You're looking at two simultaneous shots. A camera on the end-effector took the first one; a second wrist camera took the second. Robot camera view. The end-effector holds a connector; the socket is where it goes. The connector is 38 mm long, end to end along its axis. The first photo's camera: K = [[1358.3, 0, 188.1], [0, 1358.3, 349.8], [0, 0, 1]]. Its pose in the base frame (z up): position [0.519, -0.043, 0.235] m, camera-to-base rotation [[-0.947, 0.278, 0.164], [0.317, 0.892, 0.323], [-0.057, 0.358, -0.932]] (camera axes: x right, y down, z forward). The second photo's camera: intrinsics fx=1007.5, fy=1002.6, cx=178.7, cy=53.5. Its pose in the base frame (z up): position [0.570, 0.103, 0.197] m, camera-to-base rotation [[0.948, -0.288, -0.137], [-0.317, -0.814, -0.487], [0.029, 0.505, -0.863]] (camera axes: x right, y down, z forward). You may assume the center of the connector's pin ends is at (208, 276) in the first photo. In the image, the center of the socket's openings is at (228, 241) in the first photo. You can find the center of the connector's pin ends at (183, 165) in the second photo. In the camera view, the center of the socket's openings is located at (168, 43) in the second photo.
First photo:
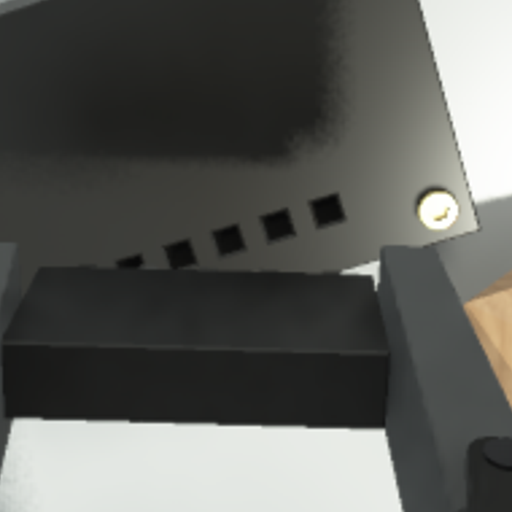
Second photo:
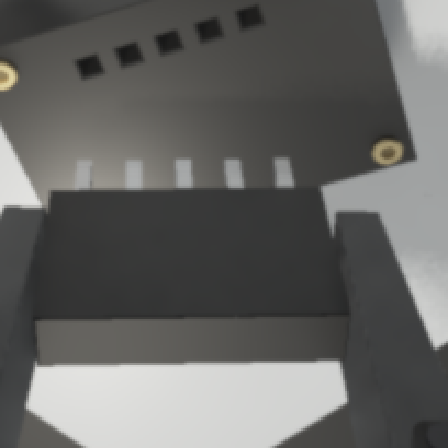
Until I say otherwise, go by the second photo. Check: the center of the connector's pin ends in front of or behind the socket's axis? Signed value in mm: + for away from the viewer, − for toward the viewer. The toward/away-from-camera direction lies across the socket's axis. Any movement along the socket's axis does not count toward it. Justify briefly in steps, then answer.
The second photo: leading end at (183, 165), socket at (168, 43)
The first photo: leading end at (208, 276), socket at (228, 241)
Let g be the gap along the axis, d the offset away from the second photo's camera, and s the offset to the right in the second photo
s ≈ 1.4 mm
In the second photo it looks 20.2 mm out along the axis: 0.5 g + 0.87 d - 0.01 s = 20.2
In the first photo it looks 4.8 mm out along the axis: 0.28 g - 0.95 d + 0.12 s = 4.8
Solving: g = 32.3 mm, d = 4.7 mm
Final answer: 4.7
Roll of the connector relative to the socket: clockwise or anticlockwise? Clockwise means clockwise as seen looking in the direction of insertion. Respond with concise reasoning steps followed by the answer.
Across its leading end, its midline runs from (77, 166) to (287, 164)
Matched to the socket, that would run from (84, 193) to (284, 136)
So it's rolled about 19° clockwise
Final answer: Clockwise
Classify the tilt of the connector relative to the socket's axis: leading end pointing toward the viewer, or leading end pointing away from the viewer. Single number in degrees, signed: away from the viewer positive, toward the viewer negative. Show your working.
If it were straight, the connector would be seen about 37° from end-on
It's seen about 37° from end-on
Its tail end leans 37 - 37 = 0°
Final answer: 0
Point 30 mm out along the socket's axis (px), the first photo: (221, 304)
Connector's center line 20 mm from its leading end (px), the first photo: (201, 327)
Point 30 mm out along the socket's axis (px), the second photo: (172, 133)
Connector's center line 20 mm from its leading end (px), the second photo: (187, 247)
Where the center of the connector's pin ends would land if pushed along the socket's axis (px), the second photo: (177, 64)
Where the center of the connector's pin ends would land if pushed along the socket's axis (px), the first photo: (218, 211)
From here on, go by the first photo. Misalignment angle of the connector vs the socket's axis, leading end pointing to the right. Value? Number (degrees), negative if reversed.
0
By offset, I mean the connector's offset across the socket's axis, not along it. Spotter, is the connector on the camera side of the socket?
Yes
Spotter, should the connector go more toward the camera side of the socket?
No
